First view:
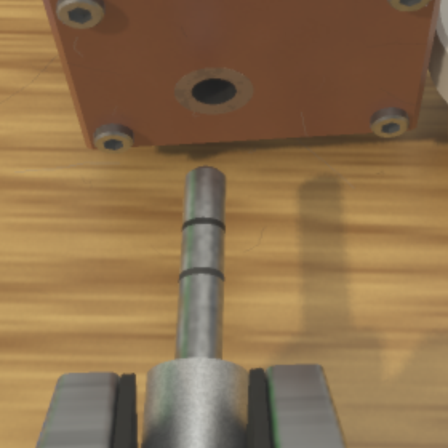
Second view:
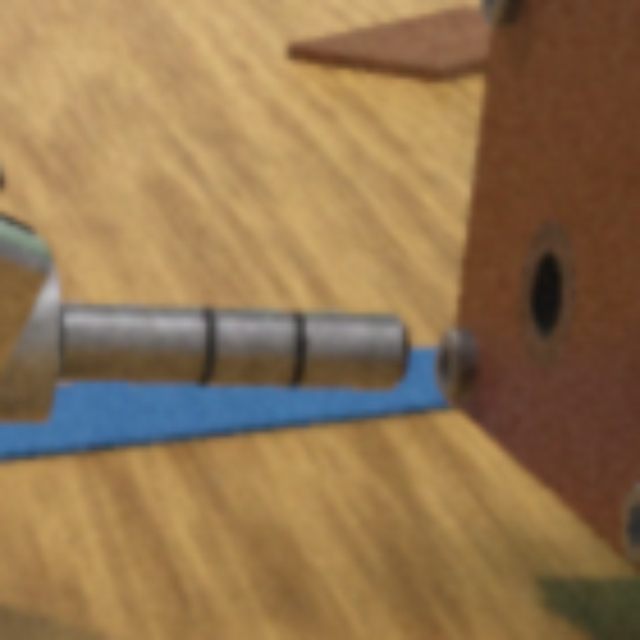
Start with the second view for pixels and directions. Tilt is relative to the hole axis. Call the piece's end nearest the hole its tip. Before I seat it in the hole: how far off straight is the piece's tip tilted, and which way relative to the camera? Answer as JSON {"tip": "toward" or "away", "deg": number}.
{"tip": "toward", "deg": 2}
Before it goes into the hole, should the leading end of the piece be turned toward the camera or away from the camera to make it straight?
away
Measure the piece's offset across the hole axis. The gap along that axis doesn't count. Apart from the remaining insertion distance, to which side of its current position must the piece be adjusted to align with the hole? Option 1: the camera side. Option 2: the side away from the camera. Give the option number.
1
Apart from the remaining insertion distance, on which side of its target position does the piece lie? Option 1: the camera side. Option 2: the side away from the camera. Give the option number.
2
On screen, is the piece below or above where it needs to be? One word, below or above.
below
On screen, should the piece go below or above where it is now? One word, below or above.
above
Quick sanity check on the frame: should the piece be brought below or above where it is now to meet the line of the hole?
Above
